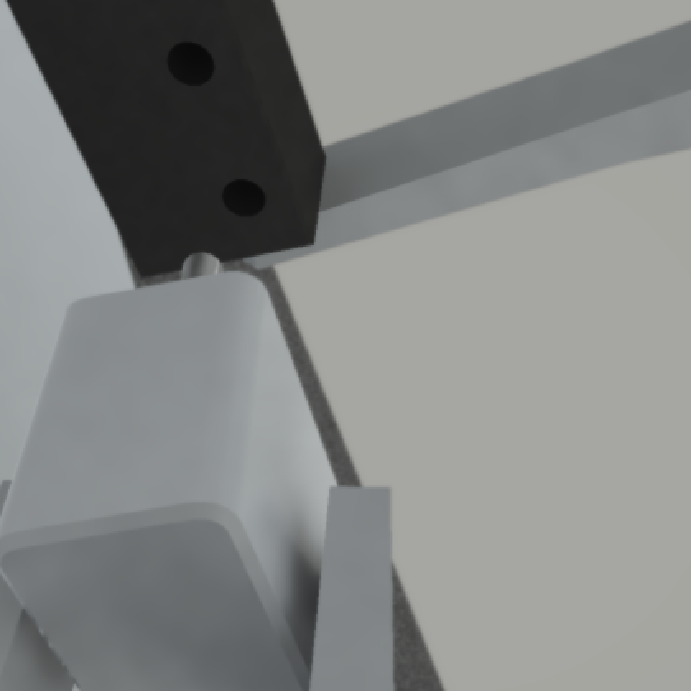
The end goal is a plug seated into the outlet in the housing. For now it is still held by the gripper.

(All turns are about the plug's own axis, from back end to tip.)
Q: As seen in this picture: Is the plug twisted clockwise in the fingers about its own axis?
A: no
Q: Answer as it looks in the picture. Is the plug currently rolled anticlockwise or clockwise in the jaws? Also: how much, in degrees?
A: anticlockwise, 12°
